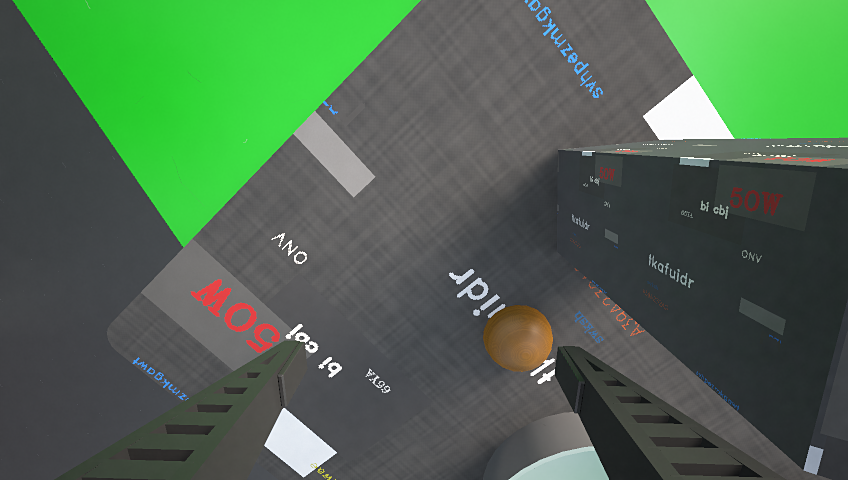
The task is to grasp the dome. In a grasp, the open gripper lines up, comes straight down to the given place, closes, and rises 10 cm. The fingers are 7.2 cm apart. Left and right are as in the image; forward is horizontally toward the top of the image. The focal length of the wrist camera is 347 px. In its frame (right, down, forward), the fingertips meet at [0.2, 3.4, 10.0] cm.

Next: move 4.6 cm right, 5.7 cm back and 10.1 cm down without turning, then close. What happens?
The fingers miss it, and close on air.

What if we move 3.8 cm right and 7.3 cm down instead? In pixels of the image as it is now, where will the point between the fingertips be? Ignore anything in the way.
[509, 269]

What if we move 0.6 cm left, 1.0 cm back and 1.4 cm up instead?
[407, 422]

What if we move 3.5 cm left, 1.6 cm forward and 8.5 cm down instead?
[363, 231]

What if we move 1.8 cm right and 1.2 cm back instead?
[492, 392]

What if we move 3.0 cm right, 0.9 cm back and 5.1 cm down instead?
[498, 307]

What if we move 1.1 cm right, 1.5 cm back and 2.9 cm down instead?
[459, 345]

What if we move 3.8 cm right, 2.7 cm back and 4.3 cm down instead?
[518, 352]

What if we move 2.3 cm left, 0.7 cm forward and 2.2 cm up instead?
[327, 388]
